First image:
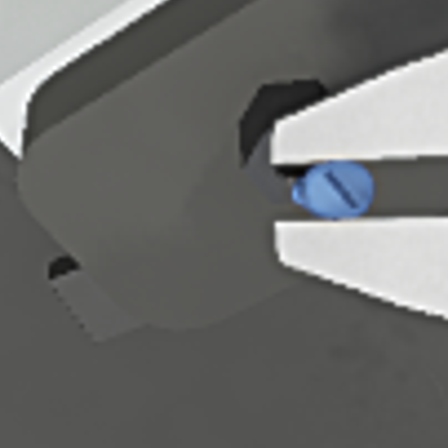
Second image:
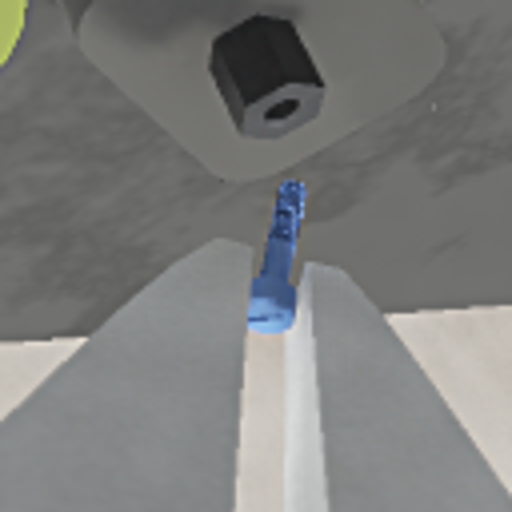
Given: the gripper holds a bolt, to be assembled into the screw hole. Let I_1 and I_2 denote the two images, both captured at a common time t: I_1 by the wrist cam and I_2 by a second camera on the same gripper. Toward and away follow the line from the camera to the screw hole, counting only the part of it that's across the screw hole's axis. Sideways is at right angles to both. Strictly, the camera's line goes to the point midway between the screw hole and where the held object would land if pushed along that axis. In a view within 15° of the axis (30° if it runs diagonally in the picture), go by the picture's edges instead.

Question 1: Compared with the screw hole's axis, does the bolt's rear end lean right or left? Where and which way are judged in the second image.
left

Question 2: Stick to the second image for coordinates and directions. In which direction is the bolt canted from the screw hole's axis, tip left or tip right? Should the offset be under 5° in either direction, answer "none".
right

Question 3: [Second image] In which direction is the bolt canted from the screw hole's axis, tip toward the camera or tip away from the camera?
away

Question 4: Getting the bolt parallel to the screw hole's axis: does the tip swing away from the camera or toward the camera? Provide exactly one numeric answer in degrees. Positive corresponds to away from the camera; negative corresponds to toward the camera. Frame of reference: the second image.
-21

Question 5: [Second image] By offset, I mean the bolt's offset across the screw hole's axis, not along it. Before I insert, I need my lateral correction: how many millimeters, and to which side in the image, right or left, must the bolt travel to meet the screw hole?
3 mm, right

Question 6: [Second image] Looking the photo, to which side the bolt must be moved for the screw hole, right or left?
Right

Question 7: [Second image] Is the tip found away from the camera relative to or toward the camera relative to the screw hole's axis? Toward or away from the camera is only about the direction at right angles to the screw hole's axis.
toward
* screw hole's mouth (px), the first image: [297, 165]
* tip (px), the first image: [306, 191]
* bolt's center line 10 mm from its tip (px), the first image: [325, 190]
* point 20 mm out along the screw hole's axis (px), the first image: [312, 273]
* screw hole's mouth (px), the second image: [283, 112]
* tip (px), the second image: [292, 188]
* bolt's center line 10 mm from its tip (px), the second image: [277, 260]
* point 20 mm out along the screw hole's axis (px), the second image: [355, 260]
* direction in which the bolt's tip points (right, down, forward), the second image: [0.15, -0.68, 0.72]
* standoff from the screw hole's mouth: 10 mm
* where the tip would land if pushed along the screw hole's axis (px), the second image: [258, 116]
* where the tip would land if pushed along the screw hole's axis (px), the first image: [299, 141]
